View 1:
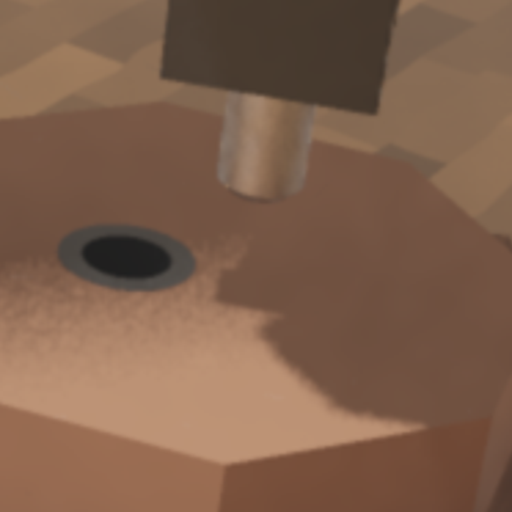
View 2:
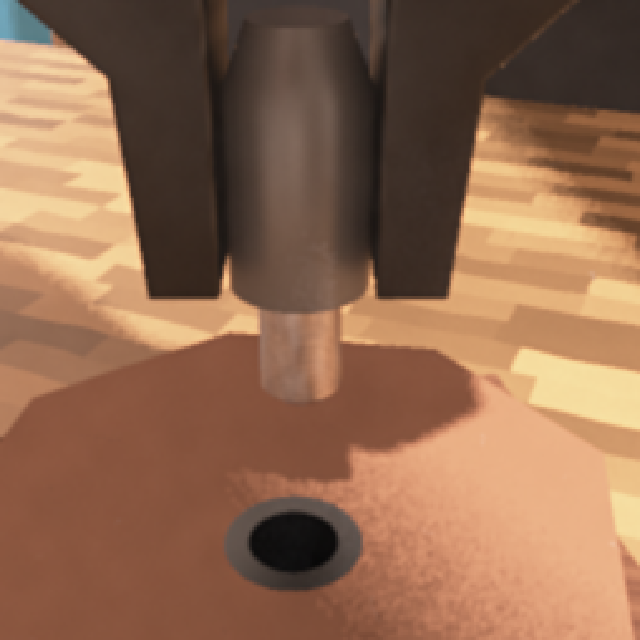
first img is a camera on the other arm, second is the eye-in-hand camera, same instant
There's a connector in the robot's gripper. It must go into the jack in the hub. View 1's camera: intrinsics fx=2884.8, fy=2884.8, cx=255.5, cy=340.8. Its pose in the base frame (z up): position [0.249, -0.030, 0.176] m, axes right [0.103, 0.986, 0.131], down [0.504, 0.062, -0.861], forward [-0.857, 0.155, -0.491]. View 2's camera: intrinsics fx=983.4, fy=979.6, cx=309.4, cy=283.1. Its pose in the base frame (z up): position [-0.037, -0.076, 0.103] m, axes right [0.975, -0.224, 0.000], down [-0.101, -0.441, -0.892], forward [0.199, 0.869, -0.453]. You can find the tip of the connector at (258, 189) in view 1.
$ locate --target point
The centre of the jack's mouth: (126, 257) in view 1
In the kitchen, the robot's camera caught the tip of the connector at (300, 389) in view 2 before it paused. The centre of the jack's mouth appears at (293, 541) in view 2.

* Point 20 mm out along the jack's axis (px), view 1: (147, 87)
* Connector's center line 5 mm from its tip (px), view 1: (264, 146)
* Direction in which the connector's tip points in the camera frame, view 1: [-0.13, 0.86, 0.49]
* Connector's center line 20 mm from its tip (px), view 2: (299, 229)
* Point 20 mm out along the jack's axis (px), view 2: (292, 384)
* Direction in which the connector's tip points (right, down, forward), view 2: [0.00, 0.89, 0.45]
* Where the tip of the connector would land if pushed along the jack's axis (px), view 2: (301, 467)
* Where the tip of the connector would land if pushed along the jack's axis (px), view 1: (244, 281)
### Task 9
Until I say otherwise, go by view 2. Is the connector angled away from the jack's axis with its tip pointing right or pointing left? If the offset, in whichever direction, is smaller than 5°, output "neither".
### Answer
neither
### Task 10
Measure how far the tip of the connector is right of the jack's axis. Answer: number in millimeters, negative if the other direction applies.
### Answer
0.9
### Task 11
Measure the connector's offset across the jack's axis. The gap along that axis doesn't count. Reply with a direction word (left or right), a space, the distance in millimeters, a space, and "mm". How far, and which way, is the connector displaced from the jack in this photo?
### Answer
right 0.9 mm
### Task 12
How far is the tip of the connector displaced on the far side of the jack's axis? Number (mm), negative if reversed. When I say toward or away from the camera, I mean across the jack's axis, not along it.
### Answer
12.9
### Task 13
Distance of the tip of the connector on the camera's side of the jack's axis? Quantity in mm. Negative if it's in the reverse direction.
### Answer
-12.9
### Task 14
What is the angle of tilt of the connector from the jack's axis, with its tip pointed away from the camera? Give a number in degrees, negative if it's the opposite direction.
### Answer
0
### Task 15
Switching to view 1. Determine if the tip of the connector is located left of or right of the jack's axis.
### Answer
Right
